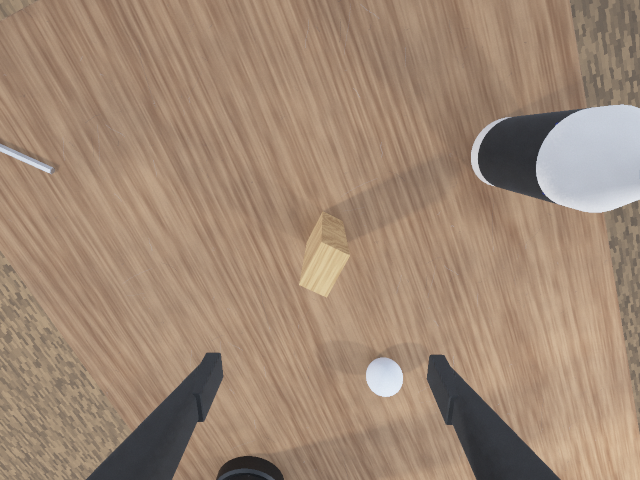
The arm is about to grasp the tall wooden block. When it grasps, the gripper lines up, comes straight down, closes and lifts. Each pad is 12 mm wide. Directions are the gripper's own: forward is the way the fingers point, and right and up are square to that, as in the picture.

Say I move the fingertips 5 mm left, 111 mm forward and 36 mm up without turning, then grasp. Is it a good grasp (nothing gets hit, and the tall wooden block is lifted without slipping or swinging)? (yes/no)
no

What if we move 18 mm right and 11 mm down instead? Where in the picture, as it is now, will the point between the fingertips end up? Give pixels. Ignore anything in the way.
[360, 385]

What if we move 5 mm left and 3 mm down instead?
[313, 371]

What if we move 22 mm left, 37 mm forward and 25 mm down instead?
[288, 360]

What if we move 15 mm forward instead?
[324, 347]
